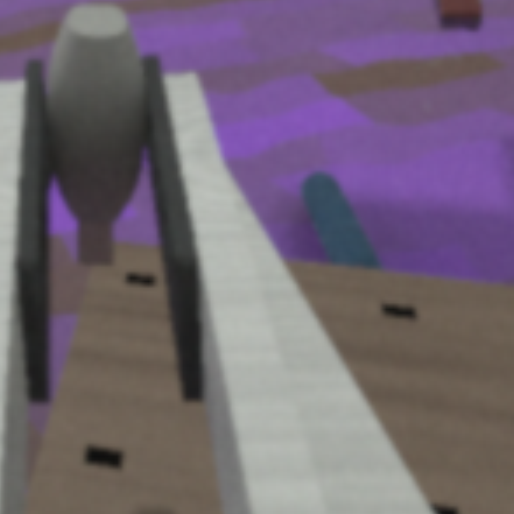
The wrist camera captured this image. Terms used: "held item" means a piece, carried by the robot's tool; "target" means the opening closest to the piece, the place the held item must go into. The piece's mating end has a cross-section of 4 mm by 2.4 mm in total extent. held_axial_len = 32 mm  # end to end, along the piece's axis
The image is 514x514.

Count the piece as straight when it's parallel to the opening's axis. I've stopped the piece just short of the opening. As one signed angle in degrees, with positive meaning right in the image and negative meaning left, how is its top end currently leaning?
2°
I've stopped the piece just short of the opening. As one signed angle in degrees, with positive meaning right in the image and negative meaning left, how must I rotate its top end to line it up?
-2°
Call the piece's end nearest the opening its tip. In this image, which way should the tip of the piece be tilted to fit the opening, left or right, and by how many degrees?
Right, 2 degrees
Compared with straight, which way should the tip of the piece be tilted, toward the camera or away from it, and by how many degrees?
Toward the camera, 13°
